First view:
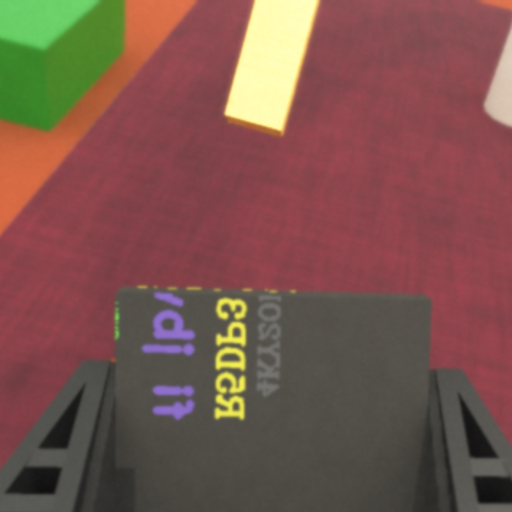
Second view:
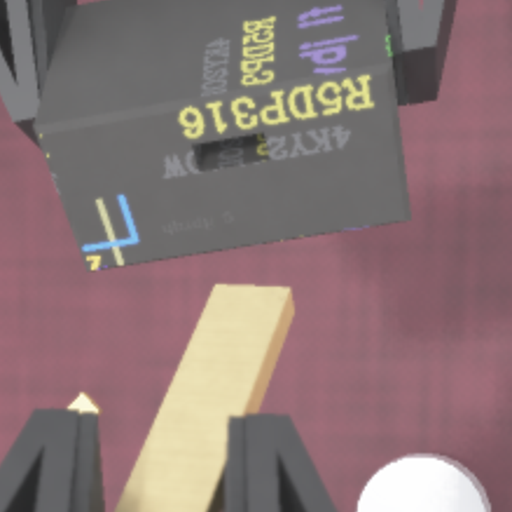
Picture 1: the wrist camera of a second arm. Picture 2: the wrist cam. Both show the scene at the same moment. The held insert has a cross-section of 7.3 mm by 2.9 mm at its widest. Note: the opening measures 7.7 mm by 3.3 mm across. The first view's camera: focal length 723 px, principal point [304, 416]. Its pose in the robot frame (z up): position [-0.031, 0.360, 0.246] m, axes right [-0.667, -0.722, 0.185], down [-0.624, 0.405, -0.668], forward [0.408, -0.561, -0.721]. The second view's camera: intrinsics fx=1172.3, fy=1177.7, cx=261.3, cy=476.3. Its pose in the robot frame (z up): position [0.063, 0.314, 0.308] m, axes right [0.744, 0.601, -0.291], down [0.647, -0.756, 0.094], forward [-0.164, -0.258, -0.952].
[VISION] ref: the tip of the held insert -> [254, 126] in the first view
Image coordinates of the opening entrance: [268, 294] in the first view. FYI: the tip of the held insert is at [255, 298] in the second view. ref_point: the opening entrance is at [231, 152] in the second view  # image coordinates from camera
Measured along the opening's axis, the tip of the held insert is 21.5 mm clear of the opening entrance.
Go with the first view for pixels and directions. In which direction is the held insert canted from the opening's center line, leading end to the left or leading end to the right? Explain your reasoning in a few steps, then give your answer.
Leading end at [254, 126]
10 mm back along its center line: [275, 48]
If it were straight, that would be at [255, 44]
The difference has a component of 19.8 px to the right
At about 7.89 px/mm, that's 19.8 / 7.89 = 2.5 mm
Its tail end leans asin(2.5 / 10) = 14° that way, so its leading end points to the left
So: left

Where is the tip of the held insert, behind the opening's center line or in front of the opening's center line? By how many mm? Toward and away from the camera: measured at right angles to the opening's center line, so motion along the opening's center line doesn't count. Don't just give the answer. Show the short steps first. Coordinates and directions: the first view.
The first view: leading end at [254, 126], opening at [268, 294]
The second view: leading end at [255, 298], opening at [231, 152]
Let g be the gap along the axis, d the offset away from the first view's camera, and s the offset to the right in the first view
s ≈ -2.2 mm
In the first view it looks 21.2 mm out along the axis: 1.0 g - 0.09 d = 21.2
In the second view it looks 12.9 mm out along the axis: 0.52 g + 0.82 d + 0.26 s = 12.9
Solving: g = 21.5 mm, d = 2.8 mm
So: 2.8 mm behind

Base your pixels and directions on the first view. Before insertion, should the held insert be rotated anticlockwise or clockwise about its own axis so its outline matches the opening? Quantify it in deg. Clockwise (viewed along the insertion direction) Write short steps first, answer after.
Across its leading end, its midline runs from [226, 118] to [281, 133]
Matched to the opening, that would run from [226, 117] to [281, 134]
So it's rolled about 2° clockwise
So: 2° anticlockwise
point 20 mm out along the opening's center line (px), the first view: [271, 131]
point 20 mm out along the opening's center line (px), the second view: [224, 268]
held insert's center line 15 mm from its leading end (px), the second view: [209, 411]
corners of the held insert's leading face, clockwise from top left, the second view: [215, 284], [290, 287], [294, 311], [221, 308]
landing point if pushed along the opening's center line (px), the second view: [258, 171]
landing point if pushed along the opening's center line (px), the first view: [250, 295]

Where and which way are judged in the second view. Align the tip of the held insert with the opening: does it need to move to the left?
yes

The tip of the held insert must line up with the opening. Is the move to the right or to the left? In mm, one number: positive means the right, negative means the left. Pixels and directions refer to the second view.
-2.9
